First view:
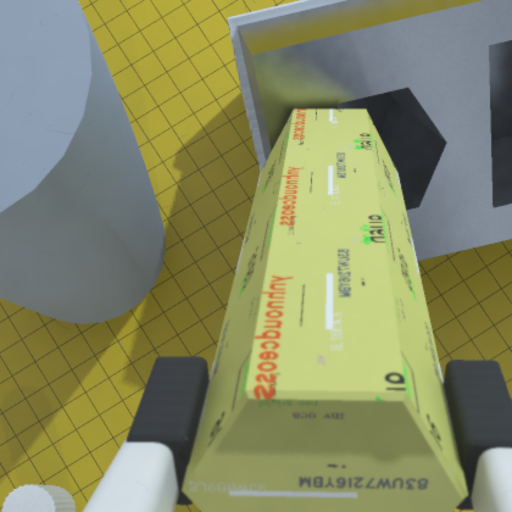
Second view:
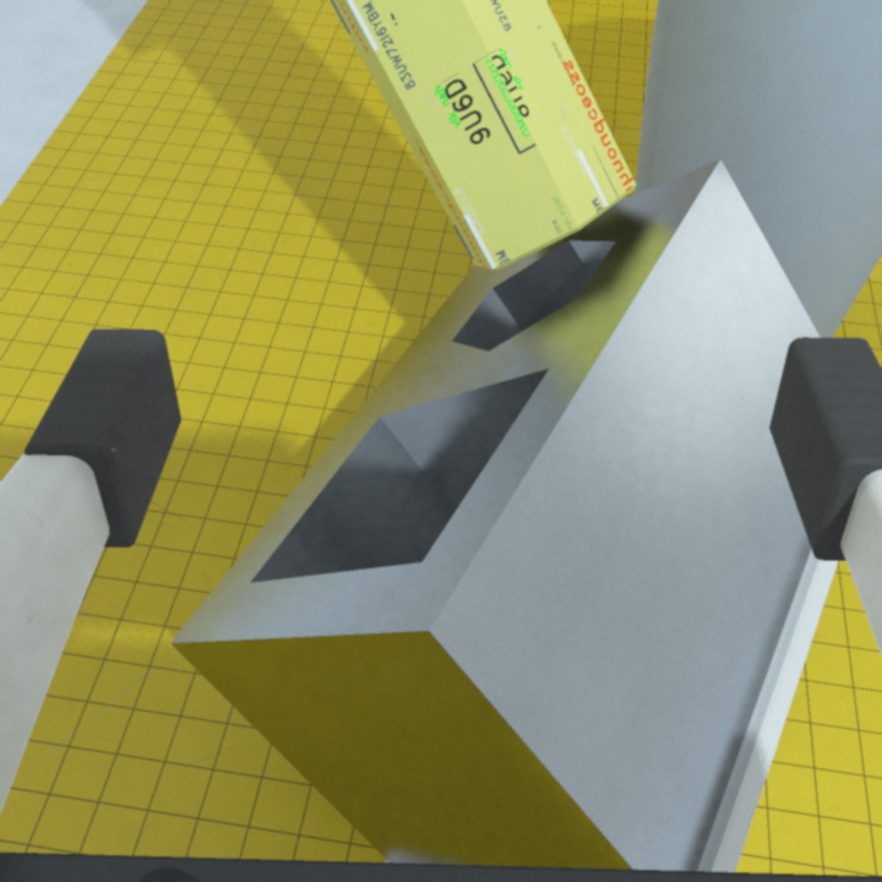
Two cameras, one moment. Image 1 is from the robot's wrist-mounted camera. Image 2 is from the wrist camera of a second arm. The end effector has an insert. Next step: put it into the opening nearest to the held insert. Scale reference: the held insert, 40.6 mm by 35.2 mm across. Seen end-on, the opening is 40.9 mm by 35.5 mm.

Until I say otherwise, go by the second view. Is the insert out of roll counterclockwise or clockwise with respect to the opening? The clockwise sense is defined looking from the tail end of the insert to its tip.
Clockwise

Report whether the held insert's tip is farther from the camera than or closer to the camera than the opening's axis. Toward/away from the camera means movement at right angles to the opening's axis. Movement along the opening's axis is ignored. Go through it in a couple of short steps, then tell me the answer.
The second view: tip at (553, 229), opening at (530, 293)
The first view: tip at (328, 172), opening at (381, 157)
Let g be the gap along the axis, d the offset away from the second view's camera, and s the offset to the right in the second view
s ≈ 11.5 mm
In the second view it looks 8.5 mm out along the axis: 0.95 g + 0.31 d - 0.01 s = 8.5
In the first view it looks -13.7 mm across the axis (right is positive): -0.99 d - 0.13 s = -13.7
Solving: g = 5.0 mm, d = 12.3 mm
Answer: Farther

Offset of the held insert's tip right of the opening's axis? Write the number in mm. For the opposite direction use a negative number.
+11.5

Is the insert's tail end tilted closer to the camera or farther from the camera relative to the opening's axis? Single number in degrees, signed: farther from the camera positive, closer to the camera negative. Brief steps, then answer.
If it were straight, the insert would be seen about 74° from end-on
It's seen about 82° from end-on
Its tail end leans 82 - 74 = 8° farther from the camera, so its tip points closer to the camera
Answer: +8

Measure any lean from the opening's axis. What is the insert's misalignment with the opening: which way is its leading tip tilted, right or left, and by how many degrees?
Left, 6 degrees

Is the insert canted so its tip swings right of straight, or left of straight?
Left

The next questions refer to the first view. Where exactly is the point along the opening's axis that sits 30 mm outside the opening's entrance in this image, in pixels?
(406, 187)

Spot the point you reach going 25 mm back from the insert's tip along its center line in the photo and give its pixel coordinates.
(328, 202)

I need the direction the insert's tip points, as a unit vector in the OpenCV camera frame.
[0.03, -0.62, 0.78]

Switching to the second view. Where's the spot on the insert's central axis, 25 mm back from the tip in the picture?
(499, 125)

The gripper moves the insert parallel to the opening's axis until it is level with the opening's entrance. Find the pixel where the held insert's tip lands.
(565, 248)

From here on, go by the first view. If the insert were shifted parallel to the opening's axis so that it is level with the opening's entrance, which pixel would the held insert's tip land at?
(326, 167)
